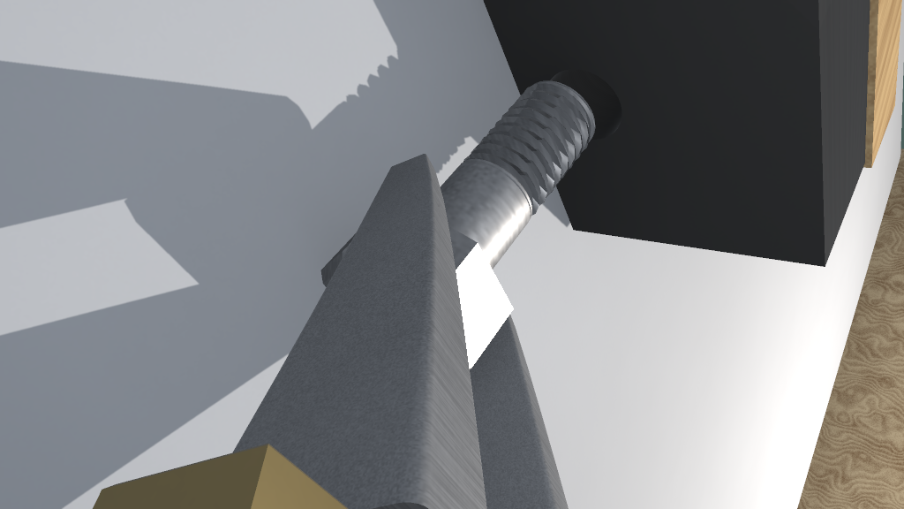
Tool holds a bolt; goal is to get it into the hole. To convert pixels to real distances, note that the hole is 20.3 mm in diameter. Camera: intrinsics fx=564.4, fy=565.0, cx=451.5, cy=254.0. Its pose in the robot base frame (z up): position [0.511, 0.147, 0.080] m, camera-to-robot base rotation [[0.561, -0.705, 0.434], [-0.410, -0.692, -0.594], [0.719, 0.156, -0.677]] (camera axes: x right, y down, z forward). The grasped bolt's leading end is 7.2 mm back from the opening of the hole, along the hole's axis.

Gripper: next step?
Shift the bolt 3 mm right. Then slide it straight in.
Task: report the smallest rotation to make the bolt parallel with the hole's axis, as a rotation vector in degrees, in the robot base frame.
[0, 1, 0]
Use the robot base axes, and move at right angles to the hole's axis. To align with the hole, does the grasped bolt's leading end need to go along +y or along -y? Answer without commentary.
-y
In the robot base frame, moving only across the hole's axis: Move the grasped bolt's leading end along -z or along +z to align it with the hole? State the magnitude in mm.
+z, 2 mm
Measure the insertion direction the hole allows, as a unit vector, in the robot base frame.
[1.00, 0.00, 0.00]
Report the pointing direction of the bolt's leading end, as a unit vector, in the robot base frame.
[1.00, 0.00, 0.02]
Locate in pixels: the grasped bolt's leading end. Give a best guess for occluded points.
[559, 114]
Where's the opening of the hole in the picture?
[582, 105]
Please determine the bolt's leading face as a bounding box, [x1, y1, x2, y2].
[526, 81, 594, 145]
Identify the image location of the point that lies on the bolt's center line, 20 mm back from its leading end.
[515, 168]
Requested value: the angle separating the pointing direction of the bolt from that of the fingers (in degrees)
39°
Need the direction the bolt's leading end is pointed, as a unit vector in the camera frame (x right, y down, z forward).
[0.57, -0.70, 0.42]
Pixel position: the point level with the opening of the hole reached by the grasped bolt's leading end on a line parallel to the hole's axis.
[573, 96]
